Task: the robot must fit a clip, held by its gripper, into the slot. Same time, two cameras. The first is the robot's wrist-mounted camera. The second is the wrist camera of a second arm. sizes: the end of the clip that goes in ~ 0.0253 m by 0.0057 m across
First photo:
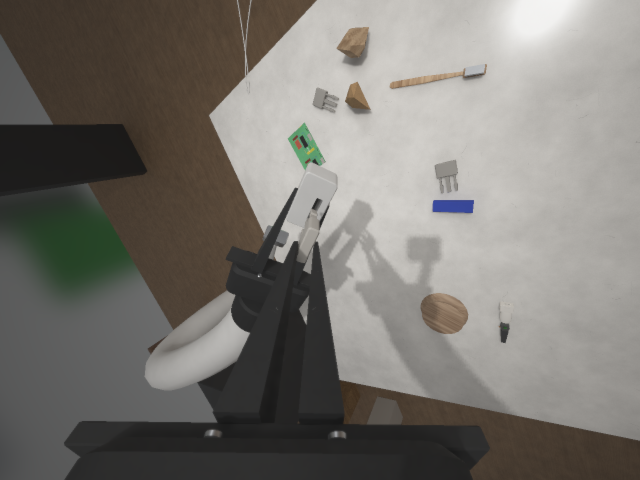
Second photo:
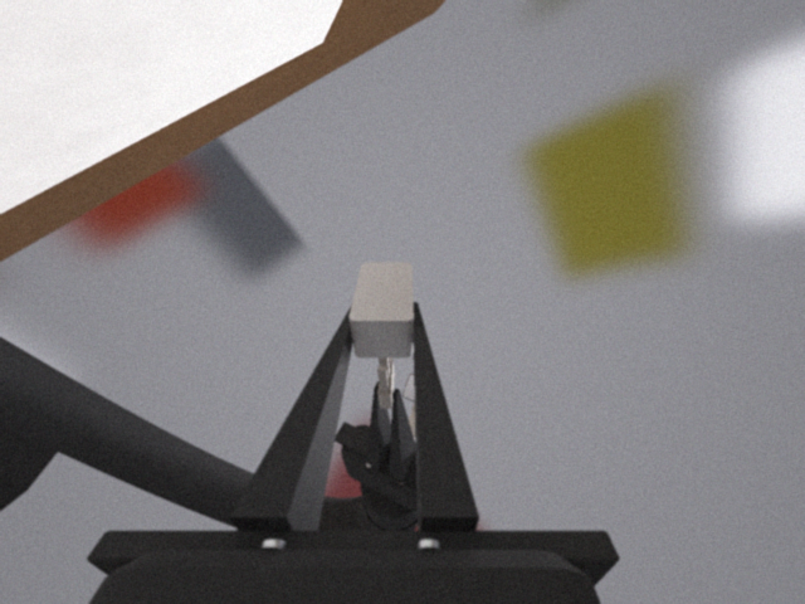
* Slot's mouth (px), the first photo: (314, 210)
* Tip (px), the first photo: (309, 221)
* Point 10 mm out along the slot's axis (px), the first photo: (313, 215)
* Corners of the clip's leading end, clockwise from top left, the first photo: (311, 208), (317, 211), (307, 232), (301, 230)
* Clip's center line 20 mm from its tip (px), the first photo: (308, 230)
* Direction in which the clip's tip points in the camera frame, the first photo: [-0.01, -0.45, 0.89]
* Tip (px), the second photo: (383, 354)
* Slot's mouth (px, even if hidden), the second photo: (376, 328)
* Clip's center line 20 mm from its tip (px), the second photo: (385, 371)
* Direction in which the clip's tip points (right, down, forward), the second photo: [-0.02, -0.70, -0.71]
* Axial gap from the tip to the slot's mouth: 20.8 mm
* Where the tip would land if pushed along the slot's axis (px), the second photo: (381, 329)
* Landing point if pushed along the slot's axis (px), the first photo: (310, 209)
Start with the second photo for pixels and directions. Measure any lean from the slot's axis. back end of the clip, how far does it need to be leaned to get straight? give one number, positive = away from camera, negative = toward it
-9°
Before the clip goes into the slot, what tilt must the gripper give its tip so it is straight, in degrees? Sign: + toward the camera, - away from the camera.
-9°
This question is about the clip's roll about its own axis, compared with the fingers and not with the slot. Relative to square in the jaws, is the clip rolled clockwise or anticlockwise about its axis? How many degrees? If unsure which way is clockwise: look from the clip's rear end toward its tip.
Clockwise, 23°
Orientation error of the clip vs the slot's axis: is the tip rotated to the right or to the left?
Left
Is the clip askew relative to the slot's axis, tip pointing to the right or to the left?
Left
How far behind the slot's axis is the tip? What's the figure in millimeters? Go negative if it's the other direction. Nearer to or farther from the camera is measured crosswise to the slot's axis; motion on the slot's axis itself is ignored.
-1.3
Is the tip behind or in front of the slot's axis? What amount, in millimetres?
In front, 1.3 mm
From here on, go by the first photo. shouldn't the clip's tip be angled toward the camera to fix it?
yes
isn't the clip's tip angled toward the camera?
no
